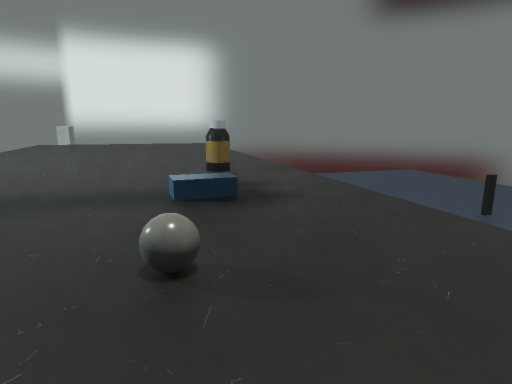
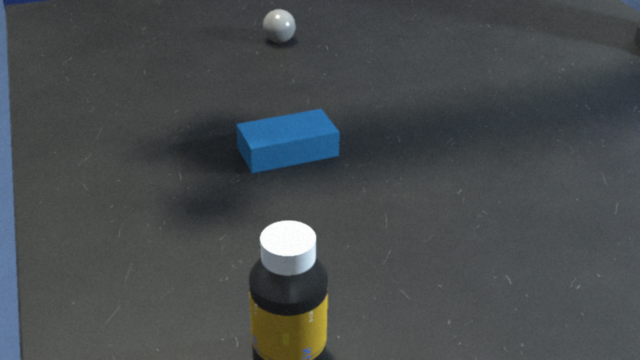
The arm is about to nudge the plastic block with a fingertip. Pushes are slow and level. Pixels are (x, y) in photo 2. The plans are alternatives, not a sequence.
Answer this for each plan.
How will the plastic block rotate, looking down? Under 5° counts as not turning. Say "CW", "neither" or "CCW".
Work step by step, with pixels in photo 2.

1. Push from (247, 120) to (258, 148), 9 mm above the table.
Center of mass: (287, 140)
Looking along the push, its line passes 24 mm right of the center of mass.
Pushing on the right turns it counterclockwise.
Answer: CCW

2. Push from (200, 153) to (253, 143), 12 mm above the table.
Center of mass: (287, 140)
Looking along the push, its line passes 2 mm left of the center of mass.
That leaves almost no lever to turn it.
Answer: neither
